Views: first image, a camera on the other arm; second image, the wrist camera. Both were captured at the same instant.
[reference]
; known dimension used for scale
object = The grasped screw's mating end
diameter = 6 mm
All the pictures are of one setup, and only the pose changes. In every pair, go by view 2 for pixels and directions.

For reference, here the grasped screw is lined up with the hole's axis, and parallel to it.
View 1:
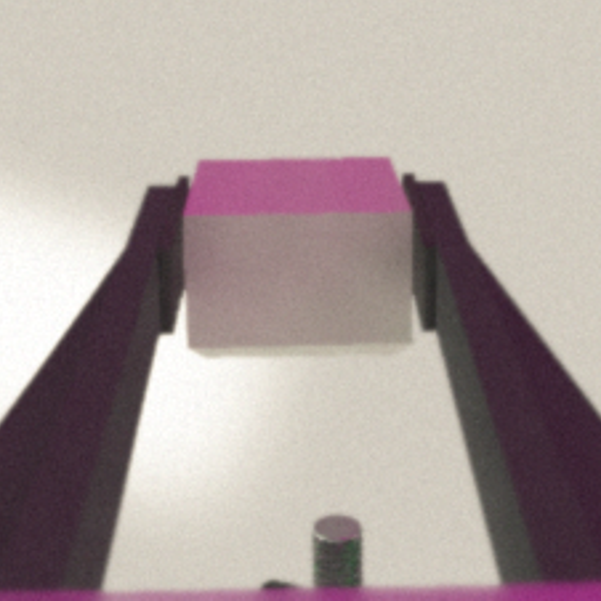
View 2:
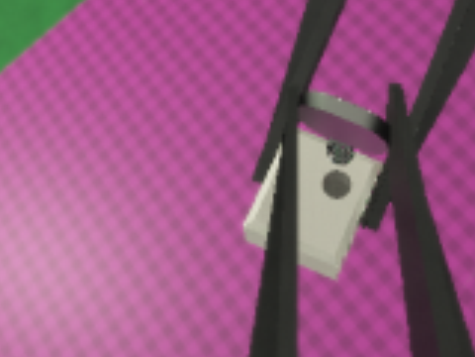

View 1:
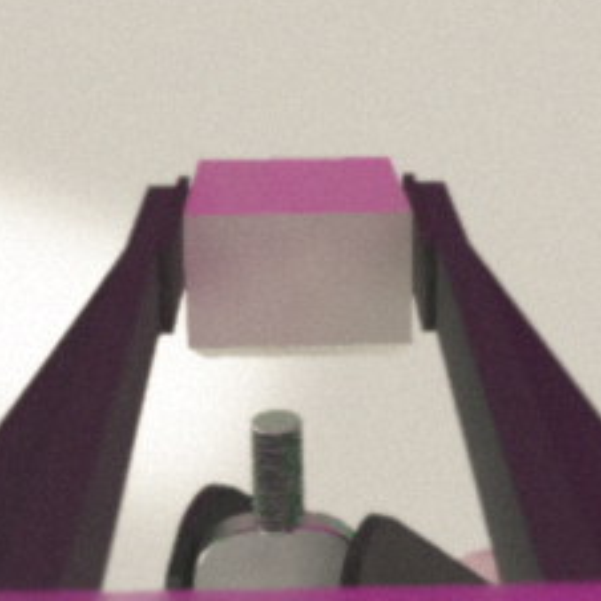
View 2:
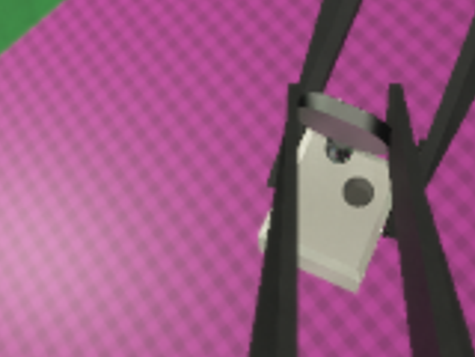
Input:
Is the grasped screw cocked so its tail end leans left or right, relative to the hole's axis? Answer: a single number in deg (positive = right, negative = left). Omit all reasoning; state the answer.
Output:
0.7
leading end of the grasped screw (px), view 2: (338, 150)
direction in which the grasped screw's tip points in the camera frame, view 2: [-0.02, 0.38, 0.93]

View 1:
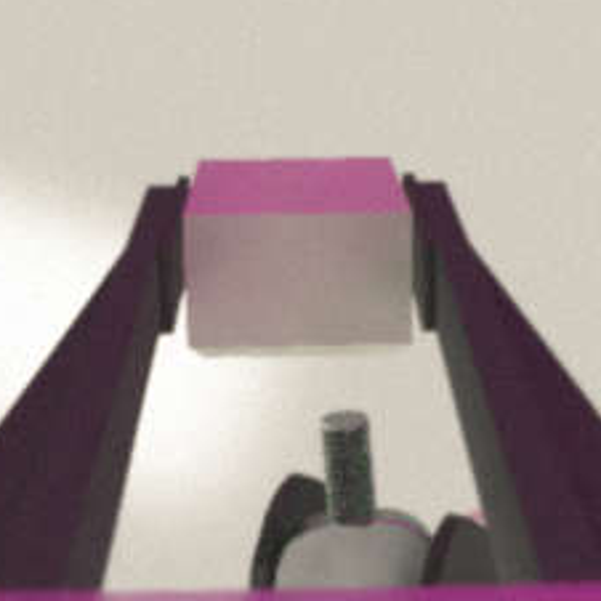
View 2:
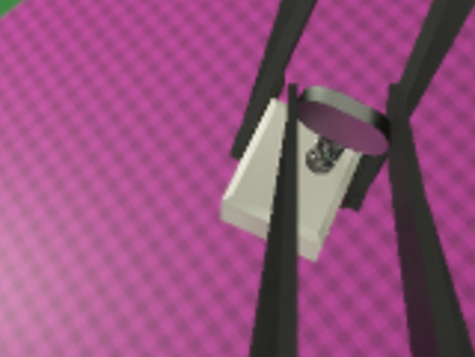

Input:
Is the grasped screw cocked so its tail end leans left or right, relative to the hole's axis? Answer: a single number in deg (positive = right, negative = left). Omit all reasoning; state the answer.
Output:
4.7
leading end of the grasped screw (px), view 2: (325, 156)
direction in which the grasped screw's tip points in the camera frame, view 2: [-0.18, 0.46, 0.87]
